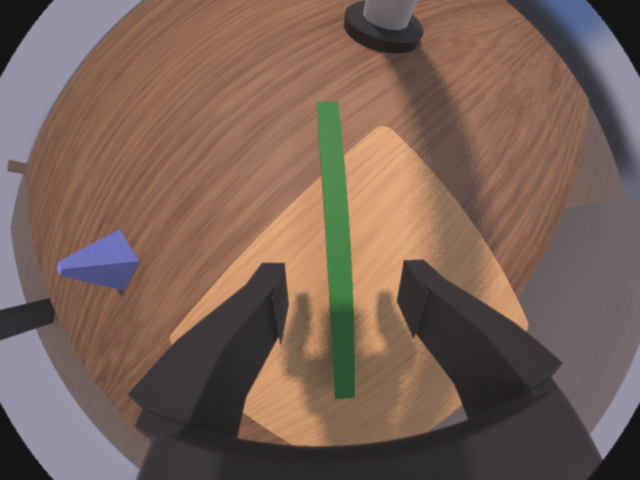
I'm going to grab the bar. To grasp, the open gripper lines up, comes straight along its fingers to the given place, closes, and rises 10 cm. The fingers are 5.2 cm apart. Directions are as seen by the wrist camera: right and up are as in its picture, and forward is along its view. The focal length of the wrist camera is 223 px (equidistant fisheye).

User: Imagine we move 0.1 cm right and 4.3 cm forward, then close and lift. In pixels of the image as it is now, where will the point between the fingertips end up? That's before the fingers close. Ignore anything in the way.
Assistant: [339, 270]

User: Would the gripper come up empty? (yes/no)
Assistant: yes

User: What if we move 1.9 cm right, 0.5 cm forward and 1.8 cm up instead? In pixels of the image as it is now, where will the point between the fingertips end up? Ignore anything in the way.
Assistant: [383, 244]

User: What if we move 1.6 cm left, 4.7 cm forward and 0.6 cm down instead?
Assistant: [311, 278]

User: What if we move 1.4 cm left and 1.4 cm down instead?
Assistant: [313, 314]
